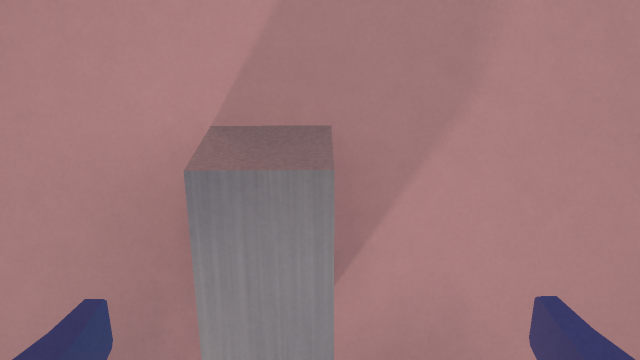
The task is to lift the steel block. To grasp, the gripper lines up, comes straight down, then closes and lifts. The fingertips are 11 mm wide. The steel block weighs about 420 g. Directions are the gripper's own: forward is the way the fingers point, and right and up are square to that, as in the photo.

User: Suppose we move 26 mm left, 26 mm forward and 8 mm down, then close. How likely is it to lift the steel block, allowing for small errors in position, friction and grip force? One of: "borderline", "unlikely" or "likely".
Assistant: likely
